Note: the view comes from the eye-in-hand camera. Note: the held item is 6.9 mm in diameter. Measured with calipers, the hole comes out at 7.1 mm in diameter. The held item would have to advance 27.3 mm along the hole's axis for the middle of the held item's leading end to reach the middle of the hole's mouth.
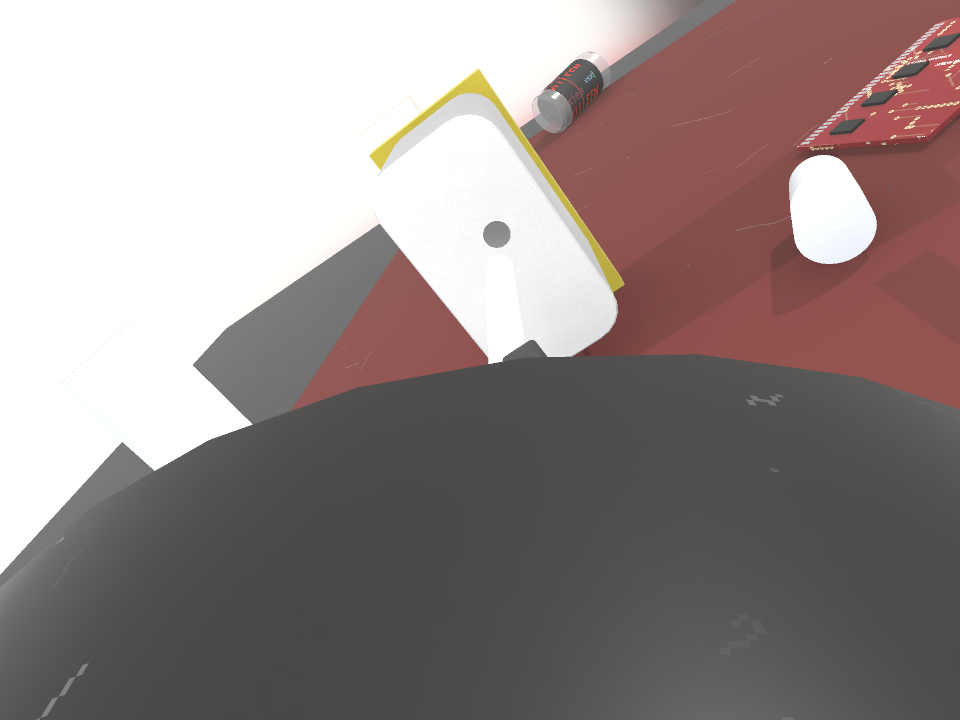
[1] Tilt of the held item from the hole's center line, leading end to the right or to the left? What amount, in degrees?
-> 0.2° left
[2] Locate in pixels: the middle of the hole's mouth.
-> (496, 234)
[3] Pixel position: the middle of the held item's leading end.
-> (499, 269)
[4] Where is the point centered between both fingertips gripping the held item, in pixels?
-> (521, 421)
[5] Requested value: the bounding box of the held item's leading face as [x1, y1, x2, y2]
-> [484, 254, 515, 283]
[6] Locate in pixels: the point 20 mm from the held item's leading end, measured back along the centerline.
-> (503, 302)
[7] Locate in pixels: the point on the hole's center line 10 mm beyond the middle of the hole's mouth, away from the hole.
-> (497, 246)
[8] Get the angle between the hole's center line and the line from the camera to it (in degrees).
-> 16.4
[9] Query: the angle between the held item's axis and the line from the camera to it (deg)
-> 19.4
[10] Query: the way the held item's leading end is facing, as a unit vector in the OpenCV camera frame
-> [-0.01, -0.44, 0.90]
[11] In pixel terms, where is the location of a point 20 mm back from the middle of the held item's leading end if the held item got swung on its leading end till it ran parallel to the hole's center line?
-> (502, 302)
